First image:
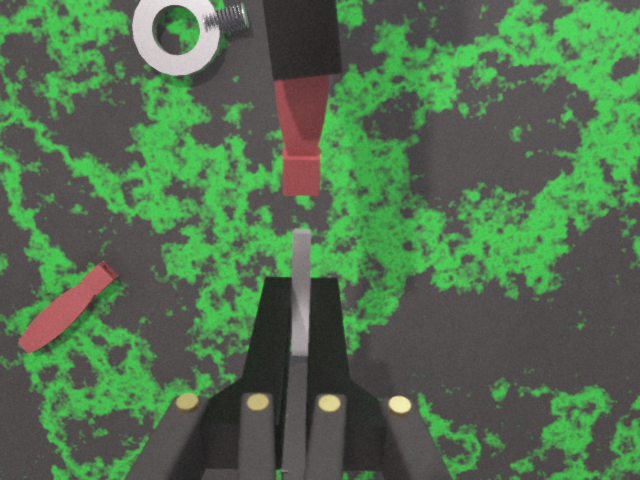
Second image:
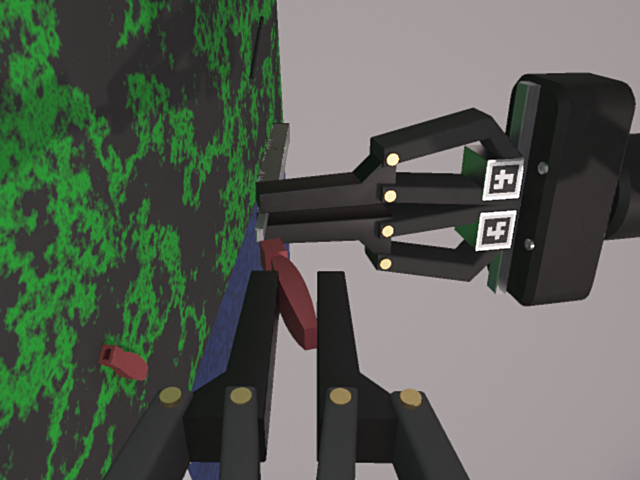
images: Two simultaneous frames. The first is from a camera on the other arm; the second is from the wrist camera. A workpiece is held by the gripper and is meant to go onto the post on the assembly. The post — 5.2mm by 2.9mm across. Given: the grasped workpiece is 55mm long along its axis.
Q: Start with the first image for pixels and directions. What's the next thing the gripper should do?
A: Tilt the workpiece's back end 15° further from the camera, pivoting on its leading end. Twist it 2° clockwise, as seen from its back end. Move the workpiece 5.1 mm further from the camera. Then guide it straight on.
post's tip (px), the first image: [301, 229]
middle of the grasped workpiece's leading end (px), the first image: [301, 189]
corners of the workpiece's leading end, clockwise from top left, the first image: [283, 182], [319, 183], [319, 196], [282, 196]
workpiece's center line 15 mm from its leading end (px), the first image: [301, 137]
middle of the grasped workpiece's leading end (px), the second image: [270, 251]
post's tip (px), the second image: [259, 236]
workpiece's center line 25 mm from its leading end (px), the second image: [286, 285]
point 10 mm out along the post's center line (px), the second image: [256, 247]
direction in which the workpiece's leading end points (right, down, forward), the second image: [-0.27, -0.40, 0.87]
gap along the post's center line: 12.8 mm
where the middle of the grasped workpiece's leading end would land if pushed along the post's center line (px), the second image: [273, 236]
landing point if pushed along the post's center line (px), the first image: [301, 235]
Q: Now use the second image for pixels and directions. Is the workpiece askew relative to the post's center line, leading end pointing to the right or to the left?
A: left
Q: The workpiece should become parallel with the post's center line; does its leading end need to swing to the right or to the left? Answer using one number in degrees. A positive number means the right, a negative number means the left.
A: 15
